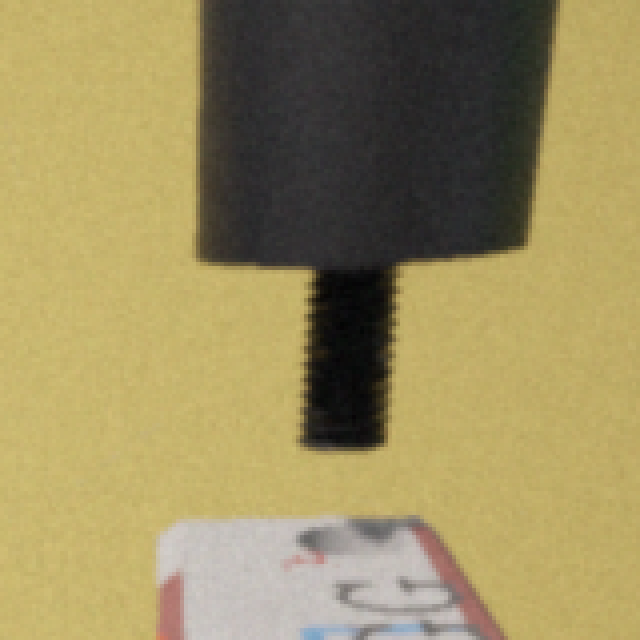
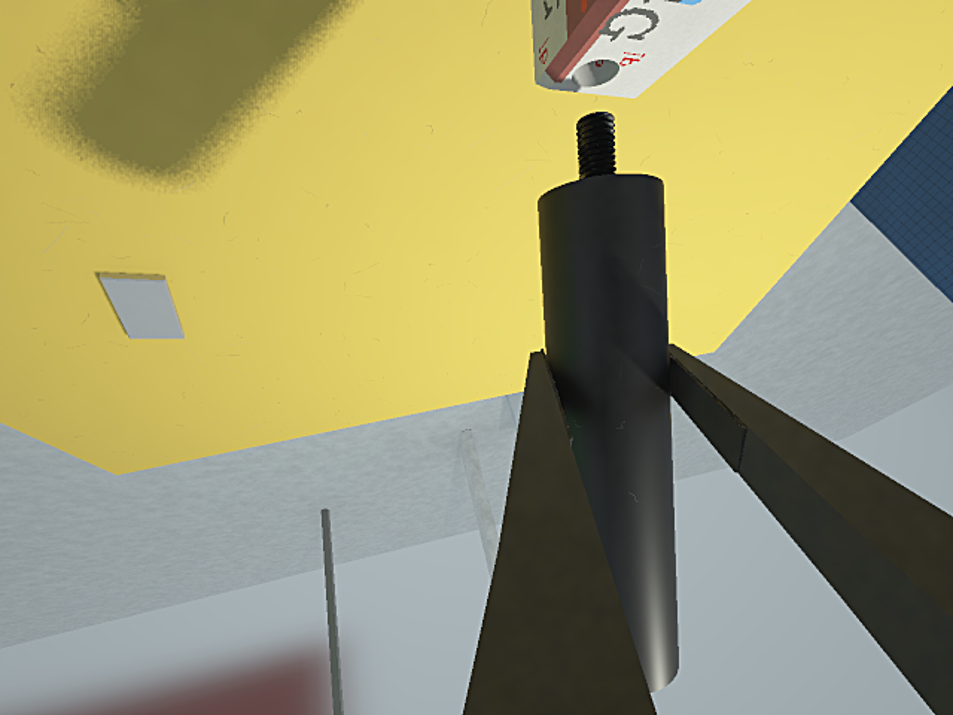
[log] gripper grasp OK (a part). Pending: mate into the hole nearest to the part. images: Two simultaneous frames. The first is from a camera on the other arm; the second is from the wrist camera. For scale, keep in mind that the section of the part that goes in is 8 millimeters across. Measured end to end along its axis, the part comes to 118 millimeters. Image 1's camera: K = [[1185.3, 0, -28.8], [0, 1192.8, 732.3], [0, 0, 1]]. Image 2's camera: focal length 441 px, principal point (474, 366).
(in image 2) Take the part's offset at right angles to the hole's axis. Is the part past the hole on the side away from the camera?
Yes
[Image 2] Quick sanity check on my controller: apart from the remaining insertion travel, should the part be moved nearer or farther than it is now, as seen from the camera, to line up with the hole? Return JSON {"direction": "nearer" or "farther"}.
{"direction": "nearer"}
